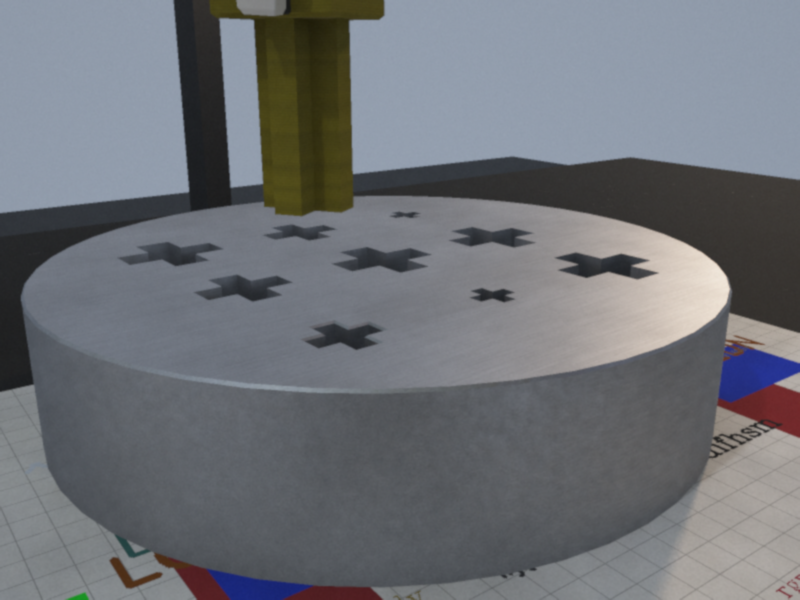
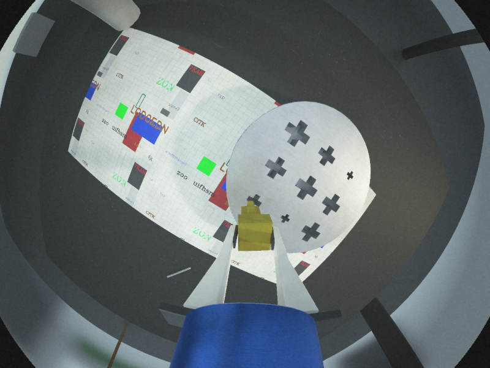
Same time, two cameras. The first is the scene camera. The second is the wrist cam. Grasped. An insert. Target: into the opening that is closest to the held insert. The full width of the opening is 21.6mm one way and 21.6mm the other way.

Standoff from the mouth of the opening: 36.4 mm
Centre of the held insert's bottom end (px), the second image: [249, 208]
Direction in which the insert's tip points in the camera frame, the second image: [-0.04, -0.27, 0.96]
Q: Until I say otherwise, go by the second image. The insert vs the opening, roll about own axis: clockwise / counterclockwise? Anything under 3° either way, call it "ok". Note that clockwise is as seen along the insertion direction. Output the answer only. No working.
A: Counterclockwise
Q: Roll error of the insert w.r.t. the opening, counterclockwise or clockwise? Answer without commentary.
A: Counterclockwise
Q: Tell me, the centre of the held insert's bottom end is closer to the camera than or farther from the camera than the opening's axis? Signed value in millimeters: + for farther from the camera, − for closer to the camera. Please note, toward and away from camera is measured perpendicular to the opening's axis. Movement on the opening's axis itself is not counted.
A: -6.9
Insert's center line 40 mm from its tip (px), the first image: [302, 38]
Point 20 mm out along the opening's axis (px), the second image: [255, 207]
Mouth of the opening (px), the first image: [344, 334]
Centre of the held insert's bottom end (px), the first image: [308, 207]
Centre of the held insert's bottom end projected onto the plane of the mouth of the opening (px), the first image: [313, 343]
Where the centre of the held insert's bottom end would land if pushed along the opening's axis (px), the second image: [247, 198]
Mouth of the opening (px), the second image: [254, 201]
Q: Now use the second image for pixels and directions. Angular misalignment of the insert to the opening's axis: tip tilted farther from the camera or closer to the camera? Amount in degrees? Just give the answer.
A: Farther, 0.1°
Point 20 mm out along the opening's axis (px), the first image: [343, 263]
